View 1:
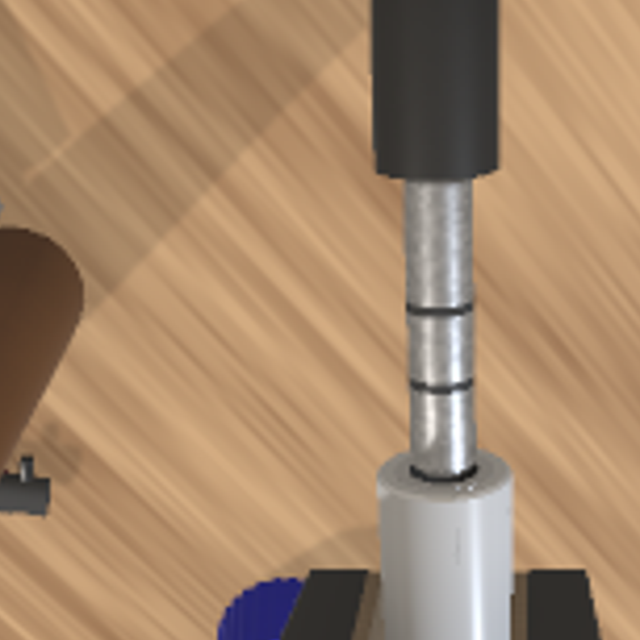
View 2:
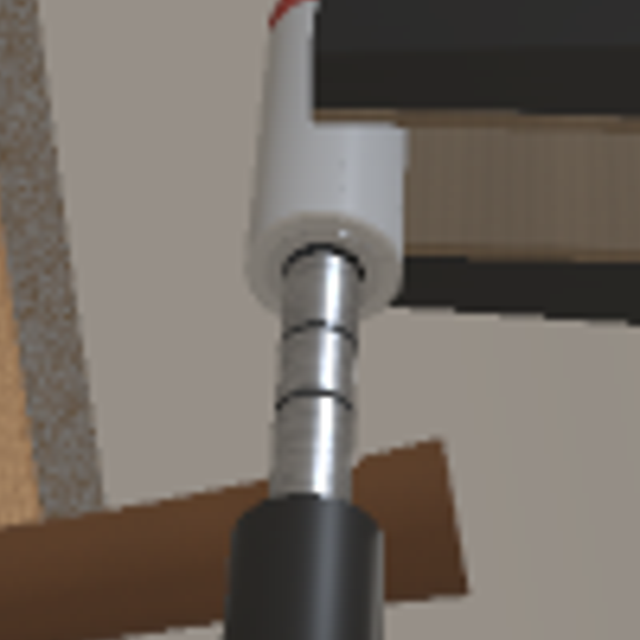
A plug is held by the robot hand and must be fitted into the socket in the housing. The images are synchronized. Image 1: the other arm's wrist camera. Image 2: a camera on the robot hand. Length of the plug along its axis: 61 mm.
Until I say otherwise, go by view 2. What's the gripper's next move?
It's lined up and straight, so slide it straight in.
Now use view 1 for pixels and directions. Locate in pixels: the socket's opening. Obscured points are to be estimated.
x=444, y=469
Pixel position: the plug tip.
x=444, y=468
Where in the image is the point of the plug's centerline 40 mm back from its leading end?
x=435, y=59
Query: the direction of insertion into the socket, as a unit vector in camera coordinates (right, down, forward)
[0.00, 0.93, 0.37]
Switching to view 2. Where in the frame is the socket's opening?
x=323, y=273
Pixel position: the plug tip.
x=323, y=275
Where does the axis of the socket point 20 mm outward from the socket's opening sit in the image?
x=313, y=446
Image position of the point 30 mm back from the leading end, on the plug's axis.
x=307, y=545
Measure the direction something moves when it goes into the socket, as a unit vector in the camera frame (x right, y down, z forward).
[0.00, -0.72, 0.69]
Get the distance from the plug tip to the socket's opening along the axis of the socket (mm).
0 mm
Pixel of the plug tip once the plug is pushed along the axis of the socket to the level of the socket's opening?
x=323, y=273
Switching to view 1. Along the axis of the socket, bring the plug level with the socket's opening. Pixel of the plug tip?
x=444, y=469
